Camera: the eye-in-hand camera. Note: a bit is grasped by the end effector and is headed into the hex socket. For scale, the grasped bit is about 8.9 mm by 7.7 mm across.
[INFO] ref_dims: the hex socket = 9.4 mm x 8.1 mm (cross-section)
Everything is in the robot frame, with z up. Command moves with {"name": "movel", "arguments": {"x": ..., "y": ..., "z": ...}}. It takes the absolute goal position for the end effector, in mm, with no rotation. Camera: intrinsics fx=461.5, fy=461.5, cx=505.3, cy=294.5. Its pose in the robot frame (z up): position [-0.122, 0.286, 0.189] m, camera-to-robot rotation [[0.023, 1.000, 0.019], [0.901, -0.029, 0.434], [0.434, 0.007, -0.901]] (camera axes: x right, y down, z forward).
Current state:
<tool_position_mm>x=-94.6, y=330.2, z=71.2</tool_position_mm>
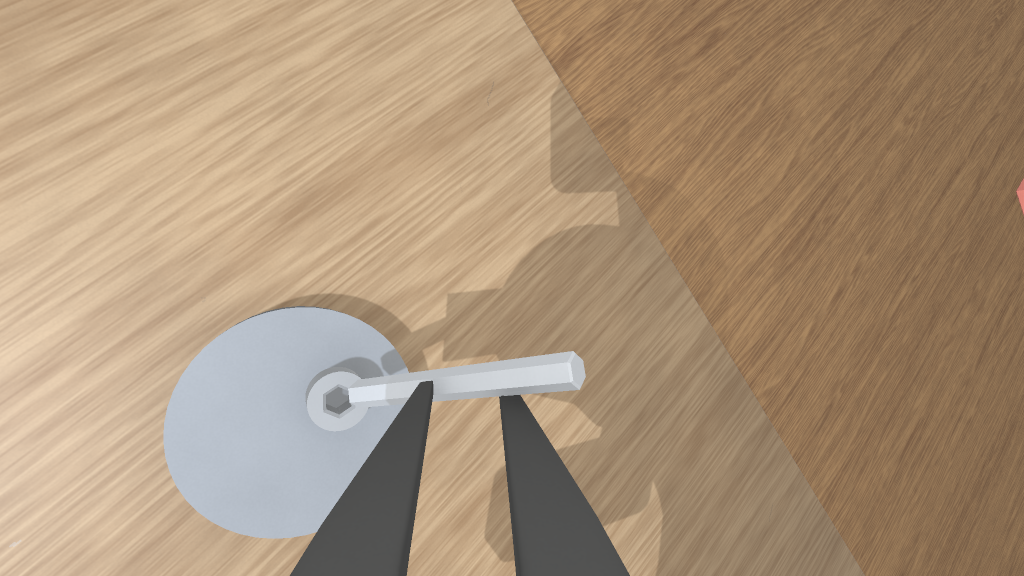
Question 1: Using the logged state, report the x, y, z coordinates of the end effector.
x=-94.6, y=330.2, z=71.2
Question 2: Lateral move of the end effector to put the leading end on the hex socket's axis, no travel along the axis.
{"name": "movel", "arguments": {"x": -90.9, "y": 325.4, "z": 71.2}}
